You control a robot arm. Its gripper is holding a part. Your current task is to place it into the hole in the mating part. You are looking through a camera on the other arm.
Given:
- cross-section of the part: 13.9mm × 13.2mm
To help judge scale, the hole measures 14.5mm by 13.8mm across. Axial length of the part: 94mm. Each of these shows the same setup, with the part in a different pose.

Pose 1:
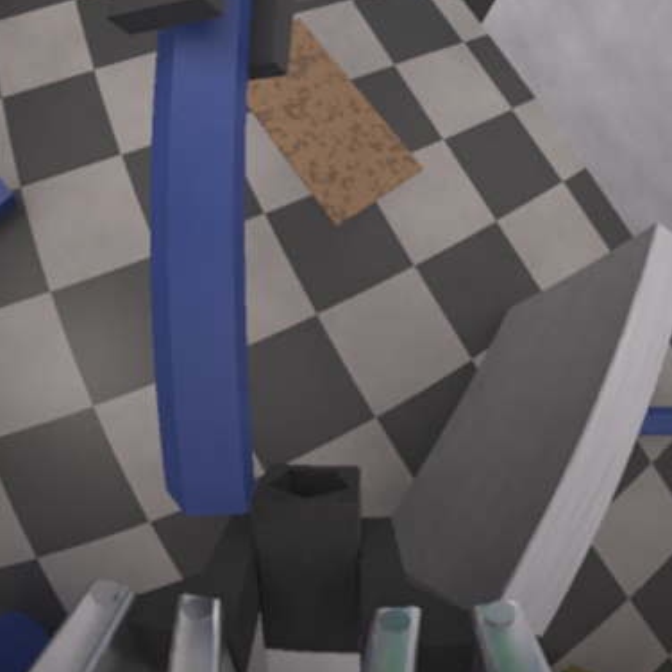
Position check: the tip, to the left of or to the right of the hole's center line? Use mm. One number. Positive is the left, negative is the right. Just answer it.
16.0

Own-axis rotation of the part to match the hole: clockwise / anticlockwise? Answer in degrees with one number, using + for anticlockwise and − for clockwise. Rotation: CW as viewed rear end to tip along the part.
16

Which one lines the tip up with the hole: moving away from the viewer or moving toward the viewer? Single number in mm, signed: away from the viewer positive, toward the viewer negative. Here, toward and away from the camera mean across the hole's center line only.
16.2
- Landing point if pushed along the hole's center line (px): [214, 520]

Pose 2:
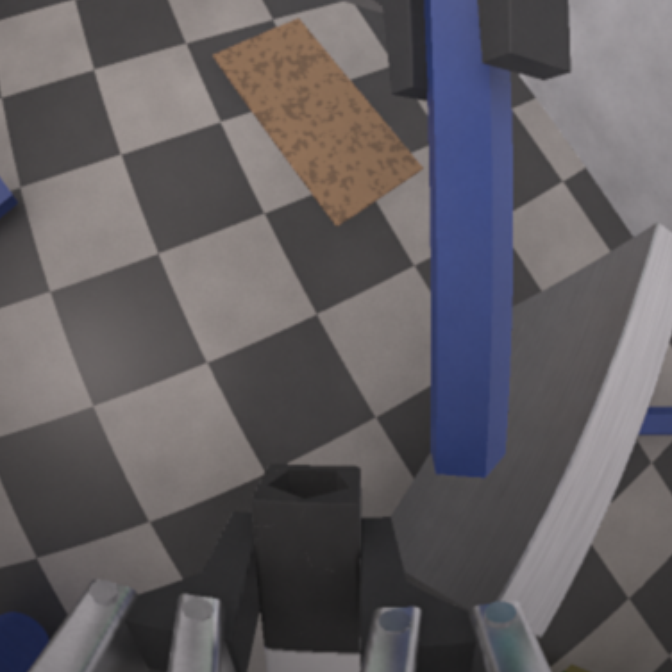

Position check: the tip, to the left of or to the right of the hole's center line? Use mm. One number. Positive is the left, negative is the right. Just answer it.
-28.0

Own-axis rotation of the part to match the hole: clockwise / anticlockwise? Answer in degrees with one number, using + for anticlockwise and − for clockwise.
-19

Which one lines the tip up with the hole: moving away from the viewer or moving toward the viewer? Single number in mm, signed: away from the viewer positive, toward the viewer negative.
-1.1
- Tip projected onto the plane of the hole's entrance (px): [465, 477]

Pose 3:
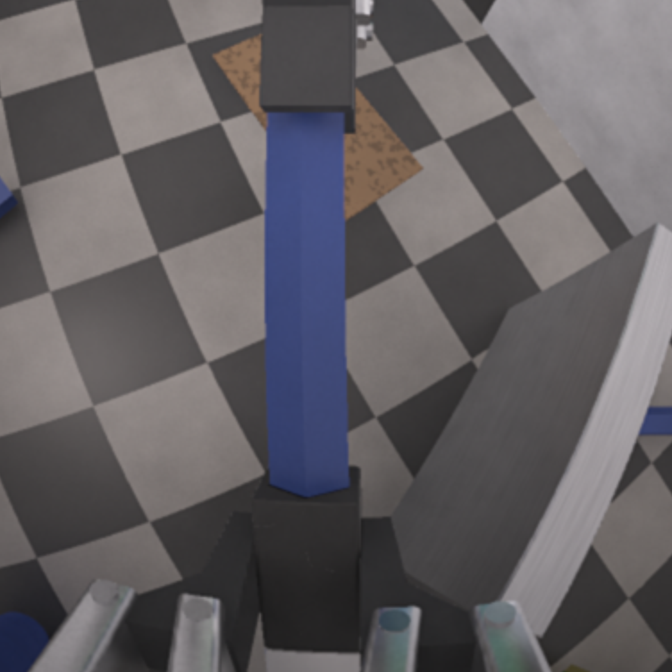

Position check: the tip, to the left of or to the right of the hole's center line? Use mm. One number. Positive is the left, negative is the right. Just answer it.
-0.2

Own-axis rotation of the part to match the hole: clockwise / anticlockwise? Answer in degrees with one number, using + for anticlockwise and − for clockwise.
0
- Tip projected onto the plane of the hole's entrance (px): [310, 482]

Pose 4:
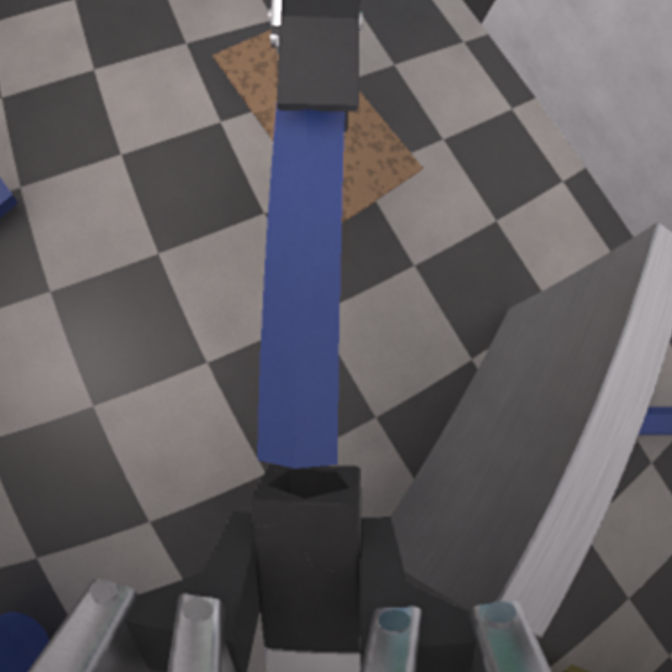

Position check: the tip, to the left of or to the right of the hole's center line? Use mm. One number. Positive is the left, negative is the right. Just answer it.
1.8

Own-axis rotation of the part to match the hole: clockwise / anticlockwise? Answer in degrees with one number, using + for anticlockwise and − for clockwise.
-2

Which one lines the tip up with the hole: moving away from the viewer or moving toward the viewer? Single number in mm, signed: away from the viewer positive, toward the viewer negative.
0.4
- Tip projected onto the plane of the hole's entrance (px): [299, 483]

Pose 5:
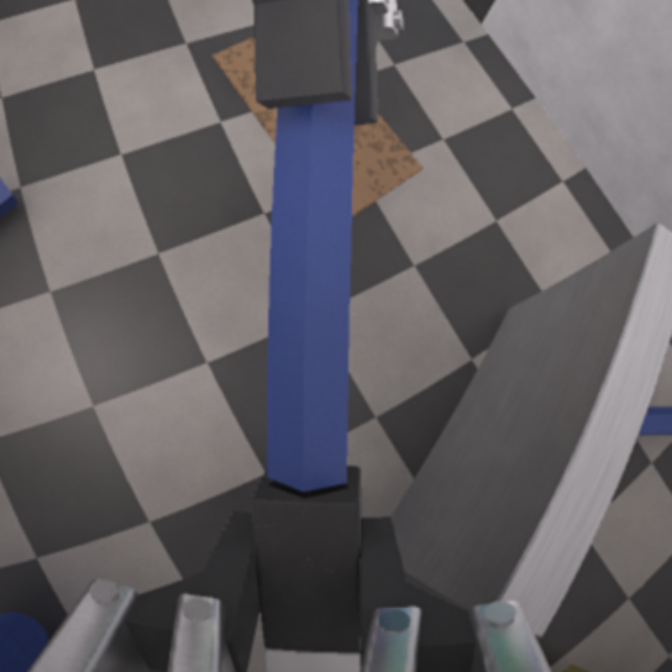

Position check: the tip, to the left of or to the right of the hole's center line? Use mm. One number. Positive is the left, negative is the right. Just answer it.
0.1

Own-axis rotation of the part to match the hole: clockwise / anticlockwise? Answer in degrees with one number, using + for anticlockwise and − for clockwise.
1

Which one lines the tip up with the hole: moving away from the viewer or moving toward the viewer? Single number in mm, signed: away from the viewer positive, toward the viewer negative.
0.1
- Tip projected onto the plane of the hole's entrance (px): [308, 482]
